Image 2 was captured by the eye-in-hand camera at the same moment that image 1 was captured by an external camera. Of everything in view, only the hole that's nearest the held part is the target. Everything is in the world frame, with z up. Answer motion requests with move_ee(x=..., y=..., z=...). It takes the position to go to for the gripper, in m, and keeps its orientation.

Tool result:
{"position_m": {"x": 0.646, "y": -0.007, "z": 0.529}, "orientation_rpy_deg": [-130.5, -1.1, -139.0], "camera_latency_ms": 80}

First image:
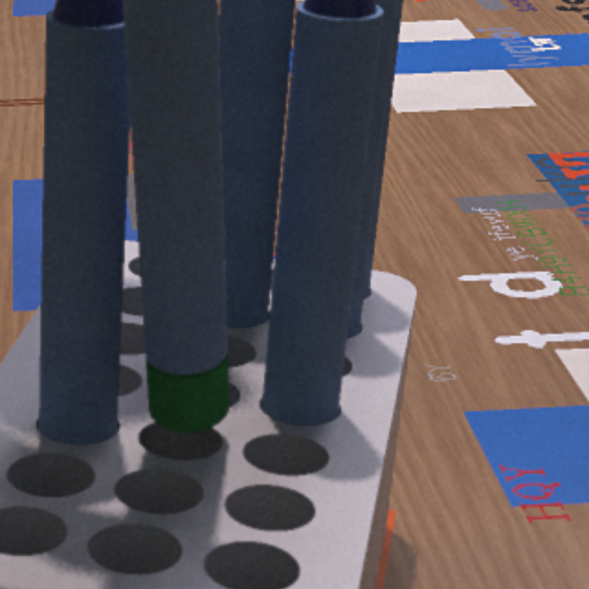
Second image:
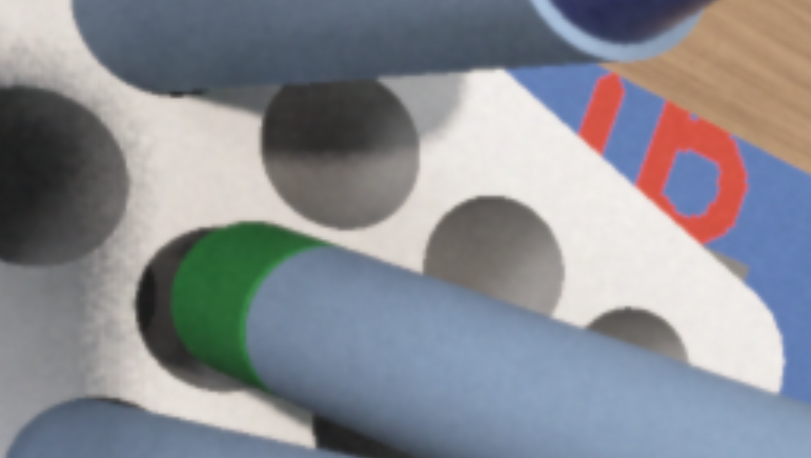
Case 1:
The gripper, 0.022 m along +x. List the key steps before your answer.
Now at {"x": 0.646, "y": -0.007, "z": 0.529}
Move by {"x": 0.022, "y": 0.000, "z": 0.000}
x: 0.646 + 0.022 = 0.668
y: -0.007 + 0.000 = -0.007
z: 0.529 + 0.000 = 0.529
So: move_ee(x=0.668, y=-0.007, z=0.529)
